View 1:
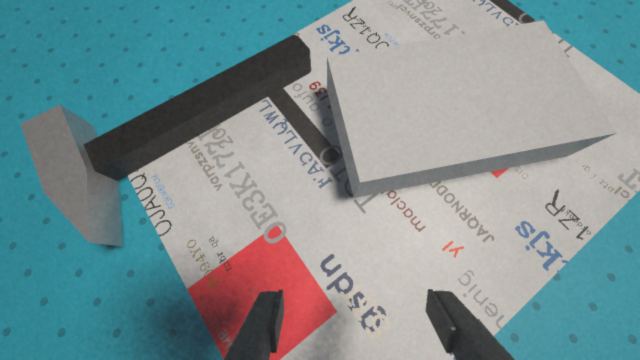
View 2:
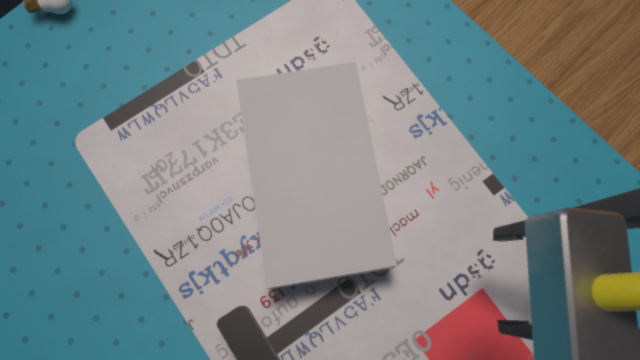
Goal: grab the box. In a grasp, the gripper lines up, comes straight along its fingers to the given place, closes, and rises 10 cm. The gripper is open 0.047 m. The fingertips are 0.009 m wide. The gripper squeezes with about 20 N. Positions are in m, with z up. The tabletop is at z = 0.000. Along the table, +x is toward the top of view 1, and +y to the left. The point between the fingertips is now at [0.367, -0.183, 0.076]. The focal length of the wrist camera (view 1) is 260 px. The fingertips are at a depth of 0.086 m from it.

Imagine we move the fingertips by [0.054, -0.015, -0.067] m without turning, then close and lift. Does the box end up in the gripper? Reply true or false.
false

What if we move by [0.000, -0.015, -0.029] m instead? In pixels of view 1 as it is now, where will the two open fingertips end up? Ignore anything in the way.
[327, 293] and [435, 292]

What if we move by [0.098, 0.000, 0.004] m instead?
[292, 58] and [399, 56]

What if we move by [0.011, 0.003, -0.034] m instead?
[289, 266] and [390, 265]

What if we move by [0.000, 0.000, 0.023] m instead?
[270, 309] and [461, 309]

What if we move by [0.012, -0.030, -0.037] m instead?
[358, 265] and [457, 265]

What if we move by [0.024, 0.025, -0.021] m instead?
[237, 235] and [344, 234]

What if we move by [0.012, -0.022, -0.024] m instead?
[342, 263] and [451, 263]

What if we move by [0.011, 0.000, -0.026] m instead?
[293, 266] and [400, 266]
